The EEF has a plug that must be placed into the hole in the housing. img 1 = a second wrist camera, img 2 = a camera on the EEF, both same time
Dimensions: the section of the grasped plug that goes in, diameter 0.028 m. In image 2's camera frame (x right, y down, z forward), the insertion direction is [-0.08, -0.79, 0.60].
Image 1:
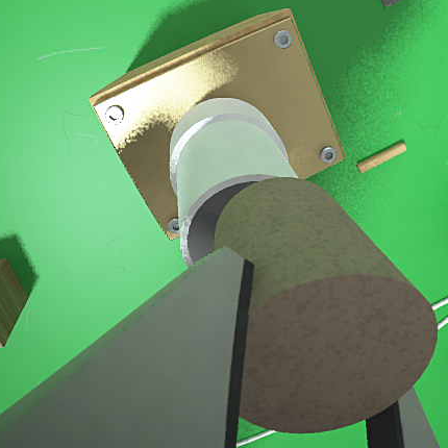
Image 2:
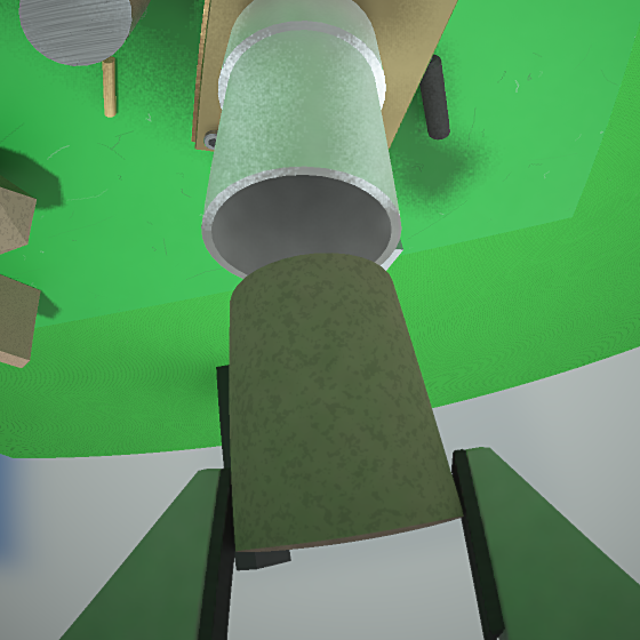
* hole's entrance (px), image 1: [253, 239]
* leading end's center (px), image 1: [280, 237]
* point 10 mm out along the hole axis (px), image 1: [262, 266]
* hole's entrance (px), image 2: [301, 238]
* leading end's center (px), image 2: [312, 301]
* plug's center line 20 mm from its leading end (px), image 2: [330, 423]
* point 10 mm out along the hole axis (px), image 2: [302, 293]
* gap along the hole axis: 7.9 mm
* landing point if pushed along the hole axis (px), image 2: [311, 260]
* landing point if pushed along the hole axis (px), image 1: [272, 218]
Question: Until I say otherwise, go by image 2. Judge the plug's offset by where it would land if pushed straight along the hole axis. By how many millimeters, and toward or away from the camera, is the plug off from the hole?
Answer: 6.3 mm away from the camera.
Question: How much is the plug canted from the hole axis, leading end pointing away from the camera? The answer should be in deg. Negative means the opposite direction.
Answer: +0.8
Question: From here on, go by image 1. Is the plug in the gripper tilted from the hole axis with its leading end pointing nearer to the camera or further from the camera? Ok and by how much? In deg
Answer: 4.7° further
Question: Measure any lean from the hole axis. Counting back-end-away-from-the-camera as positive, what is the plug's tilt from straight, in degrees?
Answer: -4.7 degrees
